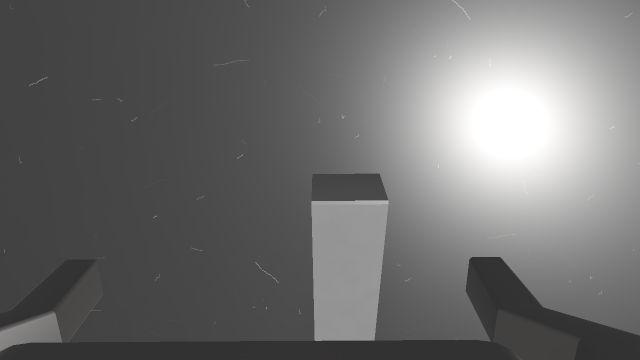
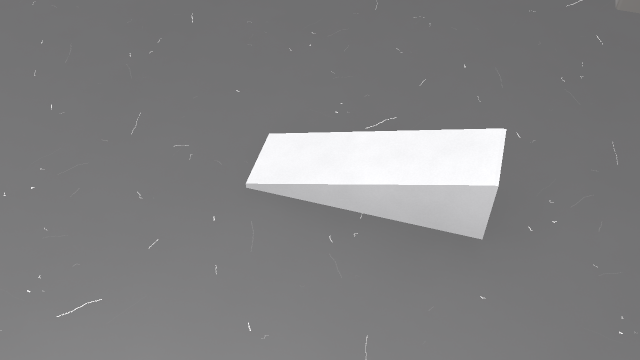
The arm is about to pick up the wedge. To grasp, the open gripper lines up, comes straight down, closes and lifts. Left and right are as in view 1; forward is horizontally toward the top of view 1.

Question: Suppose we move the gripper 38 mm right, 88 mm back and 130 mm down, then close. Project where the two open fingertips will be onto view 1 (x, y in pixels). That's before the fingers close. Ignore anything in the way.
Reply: (282, 286) and (453, 285)

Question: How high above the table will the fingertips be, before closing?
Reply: 13 mm

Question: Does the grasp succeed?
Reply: Yes

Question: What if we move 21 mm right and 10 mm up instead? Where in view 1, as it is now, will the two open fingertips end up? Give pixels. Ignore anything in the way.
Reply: (165, 298) and (559, 296)

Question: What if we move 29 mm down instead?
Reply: (137, 229) and (442, 228)

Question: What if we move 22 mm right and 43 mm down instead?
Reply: (214, 211) and (495, 209)

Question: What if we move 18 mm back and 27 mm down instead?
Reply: (142, 281) and (438, 279)

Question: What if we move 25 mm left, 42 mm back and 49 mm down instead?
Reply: (105, 301) and (356, 299)

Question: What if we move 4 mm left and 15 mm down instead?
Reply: (107, 250) and (439, 248)
